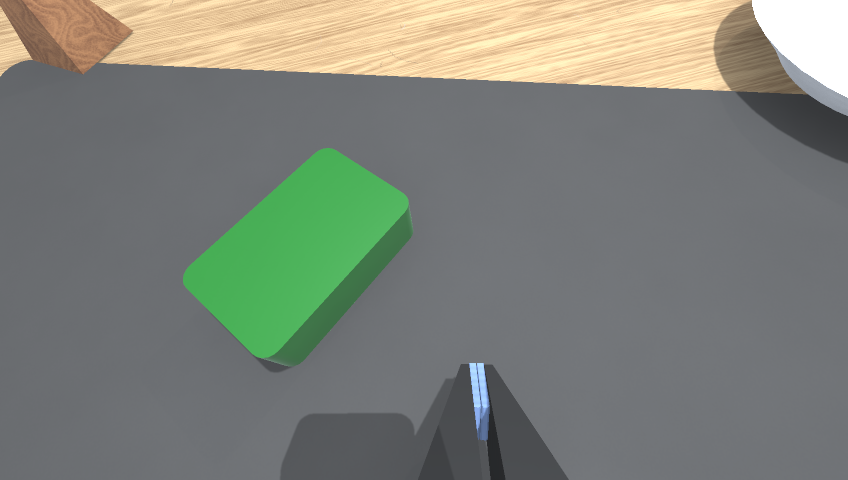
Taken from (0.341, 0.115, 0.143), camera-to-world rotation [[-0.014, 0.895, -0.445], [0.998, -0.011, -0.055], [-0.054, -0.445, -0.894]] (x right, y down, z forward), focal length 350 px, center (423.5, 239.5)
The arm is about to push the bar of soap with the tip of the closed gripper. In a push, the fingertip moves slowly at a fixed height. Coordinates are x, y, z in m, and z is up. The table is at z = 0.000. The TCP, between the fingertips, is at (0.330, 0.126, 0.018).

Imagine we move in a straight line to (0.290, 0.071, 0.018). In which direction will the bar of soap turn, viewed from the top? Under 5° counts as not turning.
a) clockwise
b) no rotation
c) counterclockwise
b

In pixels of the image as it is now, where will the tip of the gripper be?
(328, 266)

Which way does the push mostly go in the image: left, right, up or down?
left

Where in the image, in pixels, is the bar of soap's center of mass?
(310, 250)

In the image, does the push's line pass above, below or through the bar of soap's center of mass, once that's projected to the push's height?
Through it
